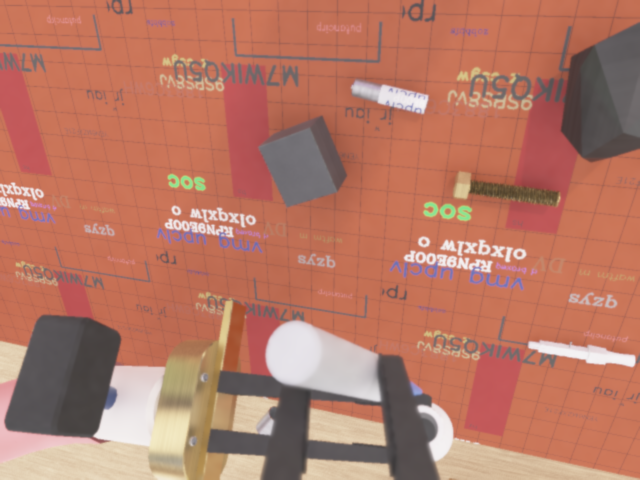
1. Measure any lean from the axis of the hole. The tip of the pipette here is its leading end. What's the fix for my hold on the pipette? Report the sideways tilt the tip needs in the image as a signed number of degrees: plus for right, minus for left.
-14°
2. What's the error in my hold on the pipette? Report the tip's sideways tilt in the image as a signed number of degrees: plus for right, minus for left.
14°
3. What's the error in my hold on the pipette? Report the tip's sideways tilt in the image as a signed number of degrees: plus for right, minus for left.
14°
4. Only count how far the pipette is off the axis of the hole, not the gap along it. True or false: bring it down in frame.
True
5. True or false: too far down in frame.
False
